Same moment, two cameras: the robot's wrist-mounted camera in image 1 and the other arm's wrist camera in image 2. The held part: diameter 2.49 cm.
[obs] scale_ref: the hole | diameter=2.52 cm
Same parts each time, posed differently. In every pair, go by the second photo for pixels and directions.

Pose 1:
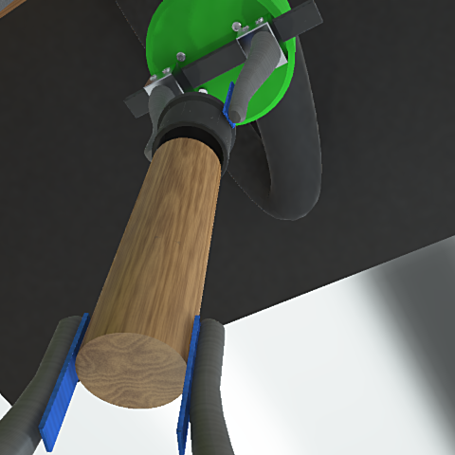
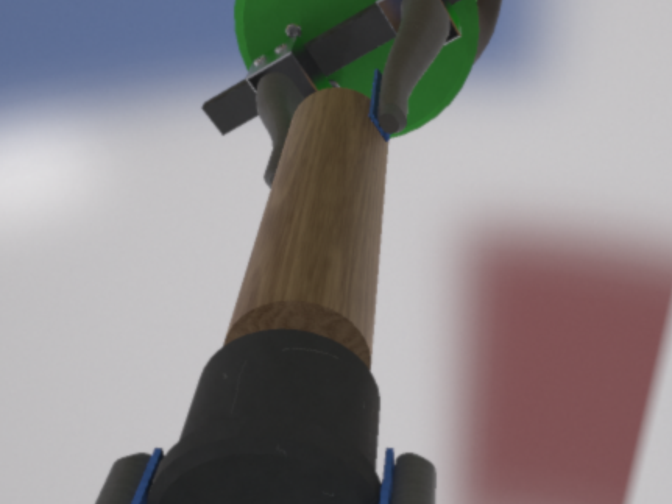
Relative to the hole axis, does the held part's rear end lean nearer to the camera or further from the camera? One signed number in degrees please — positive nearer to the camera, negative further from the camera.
0
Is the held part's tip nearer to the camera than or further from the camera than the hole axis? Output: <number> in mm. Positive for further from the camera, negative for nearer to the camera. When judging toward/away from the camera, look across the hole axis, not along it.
-0.1

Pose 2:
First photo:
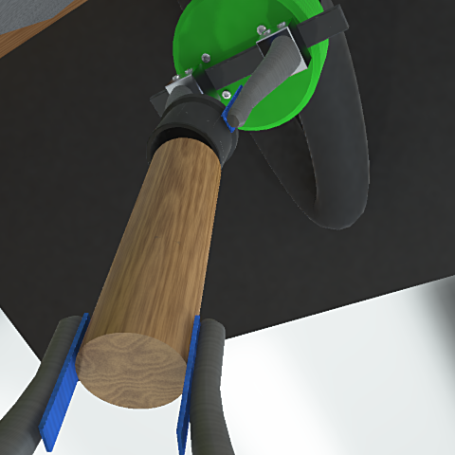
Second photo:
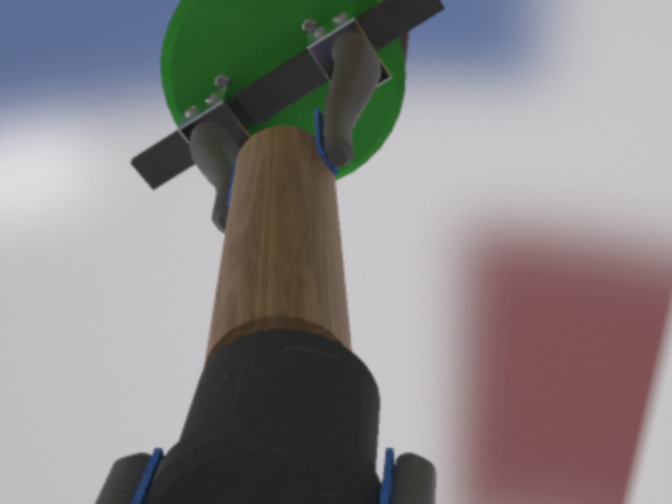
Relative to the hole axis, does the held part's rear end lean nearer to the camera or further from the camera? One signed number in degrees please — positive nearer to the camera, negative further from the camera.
-6
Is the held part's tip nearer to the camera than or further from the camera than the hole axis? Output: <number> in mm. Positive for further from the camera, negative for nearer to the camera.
2.5

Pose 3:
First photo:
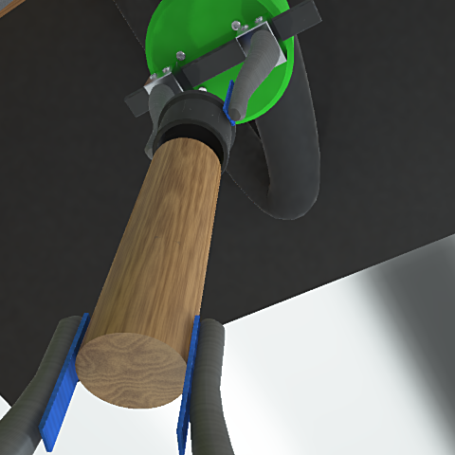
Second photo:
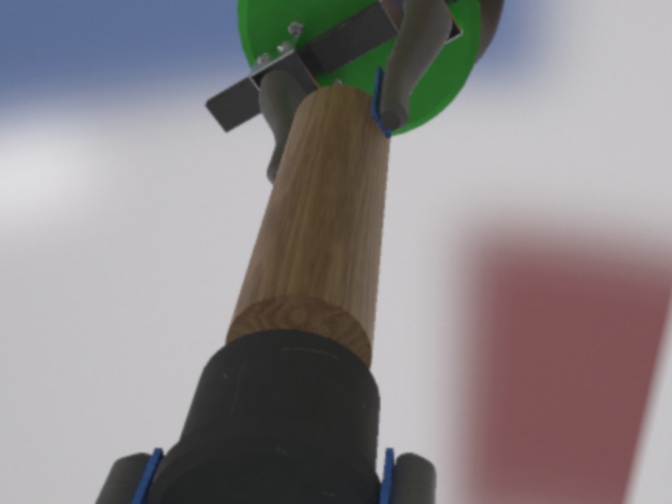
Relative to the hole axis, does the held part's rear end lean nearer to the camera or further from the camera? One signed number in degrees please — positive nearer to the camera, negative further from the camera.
0
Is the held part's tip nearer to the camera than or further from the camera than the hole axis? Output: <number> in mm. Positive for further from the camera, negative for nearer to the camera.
0.0
